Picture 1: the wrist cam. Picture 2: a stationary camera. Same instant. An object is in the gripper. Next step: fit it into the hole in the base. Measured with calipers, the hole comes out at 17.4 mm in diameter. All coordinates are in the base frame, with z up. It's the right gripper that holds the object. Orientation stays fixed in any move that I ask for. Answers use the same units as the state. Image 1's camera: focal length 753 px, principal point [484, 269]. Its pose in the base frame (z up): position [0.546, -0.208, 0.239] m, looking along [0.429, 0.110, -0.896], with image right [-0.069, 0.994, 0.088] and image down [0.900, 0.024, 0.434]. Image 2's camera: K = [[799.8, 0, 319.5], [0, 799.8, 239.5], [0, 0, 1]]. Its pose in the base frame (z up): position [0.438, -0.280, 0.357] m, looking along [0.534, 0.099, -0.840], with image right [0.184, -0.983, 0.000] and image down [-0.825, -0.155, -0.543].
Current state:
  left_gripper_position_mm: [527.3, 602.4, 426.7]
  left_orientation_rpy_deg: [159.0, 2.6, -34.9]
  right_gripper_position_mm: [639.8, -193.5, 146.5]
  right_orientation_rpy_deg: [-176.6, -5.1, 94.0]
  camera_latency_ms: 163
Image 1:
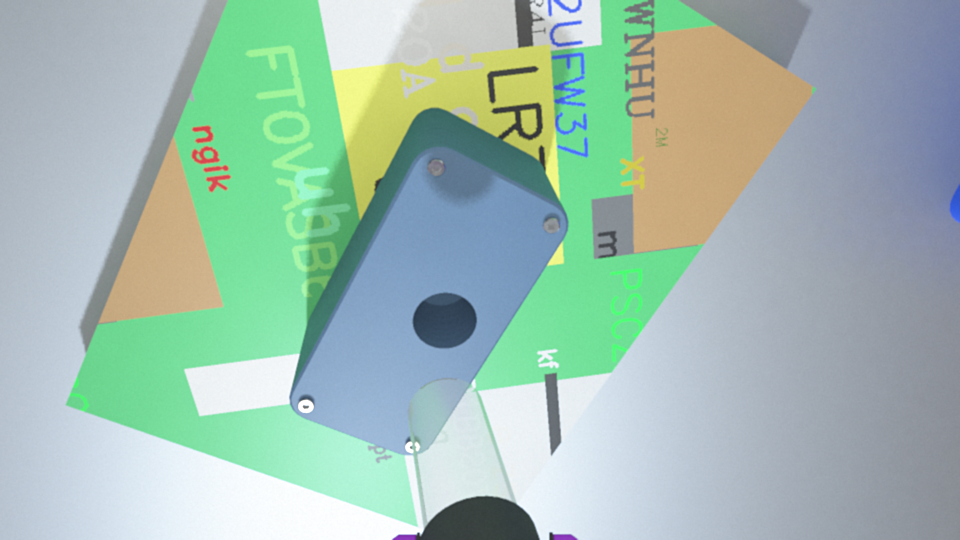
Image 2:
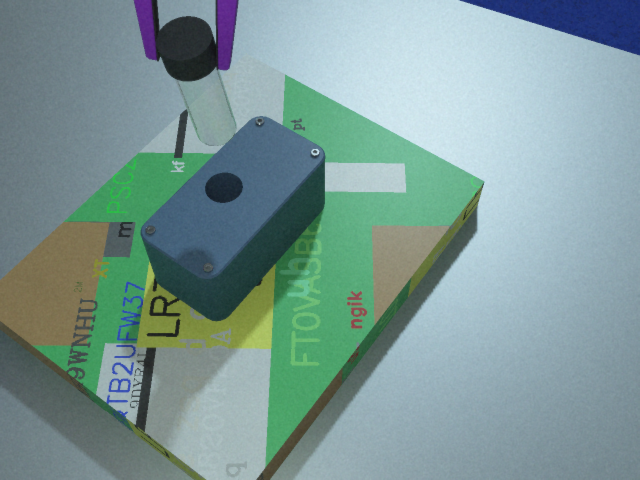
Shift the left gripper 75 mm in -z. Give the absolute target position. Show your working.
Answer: Now at [527.3, 602.4, 426.7]
Move by [0.0, 0.0, -75.0]
x: 527.3 + 0.0 = 527.3
y: 602.4 + 0.0 = 602.4
z: 426.7 - 75.0 = 351.7
Answer: [527.3, 602.4, 351.7]
